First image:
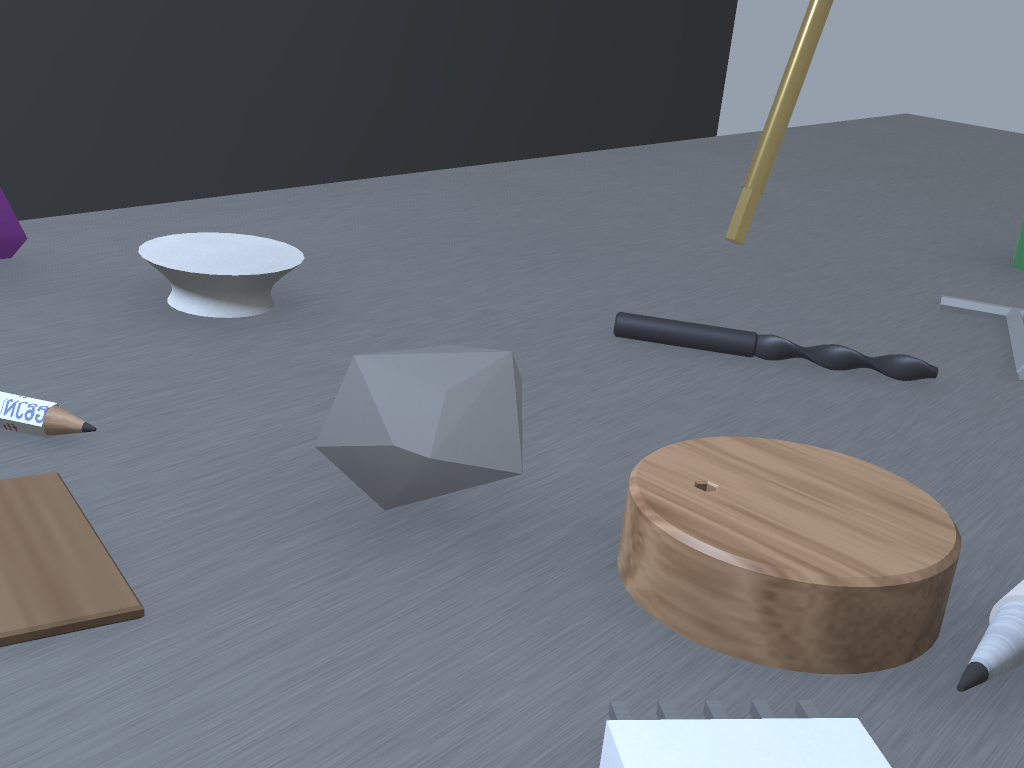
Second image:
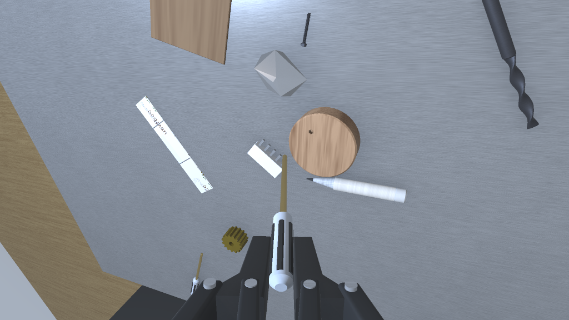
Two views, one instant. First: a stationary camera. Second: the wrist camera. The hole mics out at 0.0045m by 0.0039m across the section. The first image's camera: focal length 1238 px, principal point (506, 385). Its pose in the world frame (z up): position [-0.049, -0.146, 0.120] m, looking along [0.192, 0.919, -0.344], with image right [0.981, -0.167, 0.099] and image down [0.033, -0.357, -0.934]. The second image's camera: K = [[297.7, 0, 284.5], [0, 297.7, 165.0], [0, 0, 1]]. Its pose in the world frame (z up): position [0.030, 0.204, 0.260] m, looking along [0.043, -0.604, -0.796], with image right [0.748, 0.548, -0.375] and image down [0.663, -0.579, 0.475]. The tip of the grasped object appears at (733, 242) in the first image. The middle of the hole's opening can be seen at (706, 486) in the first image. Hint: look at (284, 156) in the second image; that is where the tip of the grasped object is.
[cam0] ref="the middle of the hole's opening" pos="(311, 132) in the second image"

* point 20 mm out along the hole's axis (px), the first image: (722, 393)
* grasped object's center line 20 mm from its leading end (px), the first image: (771, 138)
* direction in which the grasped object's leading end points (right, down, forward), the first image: [-0.33, 0.94, 0.06]
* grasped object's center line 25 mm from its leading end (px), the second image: (284, 173)
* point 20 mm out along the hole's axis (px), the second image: (304, 141)
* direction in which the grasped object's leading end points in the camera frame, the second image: [0.01, -0.50, 0.87]
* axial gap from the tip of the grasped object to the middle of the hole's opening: 0.0511 m
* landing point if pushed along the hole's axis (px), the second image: (305, 131)
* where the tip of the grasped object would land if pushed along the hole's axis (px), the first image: (691, 493)
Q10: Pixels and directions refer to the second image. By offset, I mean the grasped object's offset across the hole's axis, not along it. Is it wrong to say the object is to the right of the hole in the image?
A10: Yes
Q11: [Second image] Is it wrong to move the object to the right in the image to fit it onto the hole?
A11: No
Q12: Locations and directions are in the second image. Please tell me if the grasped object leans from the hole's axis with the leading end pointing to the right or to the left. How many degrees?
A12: 21 degrees left
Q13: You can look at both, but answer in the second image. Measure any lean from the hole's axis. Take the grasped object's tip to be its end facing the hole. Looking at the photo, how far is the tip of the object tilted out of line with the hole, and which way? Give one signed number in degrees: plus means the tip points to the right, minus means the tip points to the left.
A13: -21°
